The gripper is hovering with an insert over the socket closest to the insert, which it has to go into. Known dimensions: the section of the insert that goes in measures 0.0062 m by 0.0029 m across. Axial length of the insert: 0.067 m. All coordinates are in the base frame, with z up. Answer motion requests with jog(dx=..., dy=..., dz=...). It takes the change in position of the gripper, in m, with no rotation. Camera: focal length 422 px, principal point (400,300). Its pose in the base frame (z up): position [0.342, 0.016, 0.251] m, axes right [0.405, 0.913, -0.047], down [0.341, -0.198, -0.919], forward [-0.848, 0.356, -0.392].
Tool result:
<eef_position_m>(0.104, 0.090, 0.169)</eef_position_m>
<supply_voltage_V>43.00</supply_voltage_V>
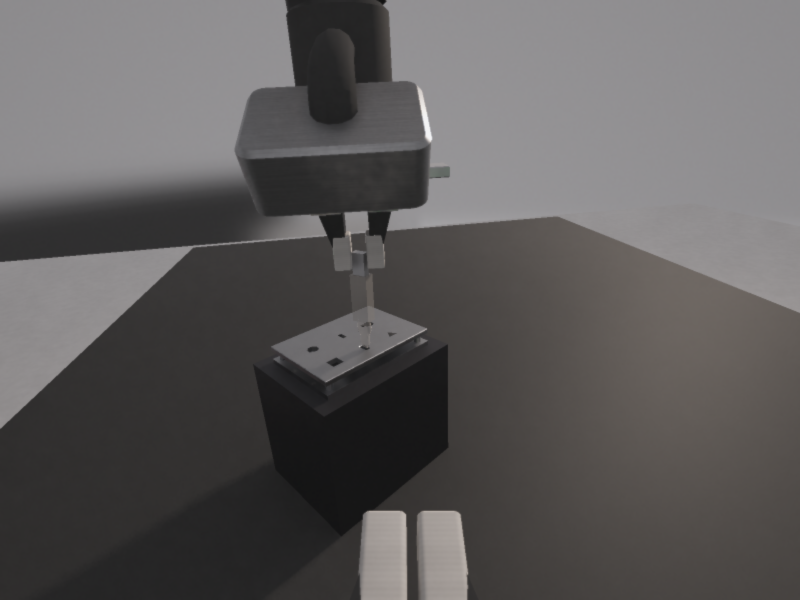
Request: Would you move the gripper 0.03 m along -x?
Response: jog(dx=-0.030, dy=0.000, dz=0.000)
